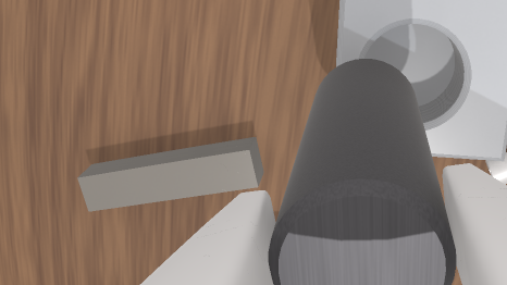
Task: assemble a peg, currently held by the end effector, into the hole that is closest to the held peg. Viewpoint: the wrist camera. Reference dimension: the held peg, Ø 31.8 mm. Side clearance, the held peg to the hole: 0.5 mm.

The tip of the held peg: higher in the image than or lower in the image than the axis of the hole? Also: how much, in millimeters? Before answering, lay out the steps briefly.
Tip at (365, 107), hole at (413, 76)
Gap along the axis ≈ 6.4 mm
Pushed straight in, it lands at (365, 102)
Its miss has a component of 26.3 px down in the image
Scale that way ≈ 3.06 px/mm
Offset = 26.3 / 3.06 = 8.6 mm
Final answer: Lower, 8.6 mm

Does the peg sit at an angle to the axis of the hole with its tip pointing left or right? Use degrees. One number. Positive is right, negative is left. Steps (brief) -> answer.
Tip at (365, 107)
50 mm back along its center line: (364, 169)
If it were straight, that would be at (367, 166)
The difference has a component of 3.1 px left
At about 4.34 px/mm, that's 3.1 / 4.34 = 0.7 mm
Its tail end leans asin(0.7 / 50) = 1° that way, so its tip points right
Final answer: 1

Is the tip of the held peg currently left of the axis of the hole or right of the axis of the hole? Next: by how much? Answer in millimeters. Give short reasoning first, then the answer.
Tip at (365, 107), hole at (413, 76)
Gap along the axis ≈ 6.4 mm
Pushed straight in, it lands at (365, 102)
Its miss has a component of 48.0 px left
Scale that way ≈ 3.16 px/mm
Offset = 48.0 / 3.16 = 15.2 mm
Final answer: Left, 15.2 mm

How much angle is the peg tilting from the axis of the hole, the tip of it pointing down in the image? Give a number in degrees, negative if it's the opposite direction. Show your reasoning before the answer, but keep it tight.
Tip at (365, 107)
50 mm back along its center line: (364, 169)
If it were straight, that would be at (367, 166)
The difference has a component of 2.5 px down in the image
At about 4.04 px/mm, that's 2.5 / 4.04 = 0.6 mm
Its tail end leans asin(0.6 / 50) = 1° that way, so its tip points up in the image
Final answer: -1

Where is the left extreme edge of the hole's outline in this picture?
(361, 75)

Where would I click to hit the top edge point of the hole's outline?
(415, 25)

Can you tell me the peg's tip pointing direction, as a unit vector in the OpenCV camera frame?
[0.04, -0.39, 0.92]

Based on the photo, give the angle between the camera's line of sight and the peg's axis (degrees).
17°
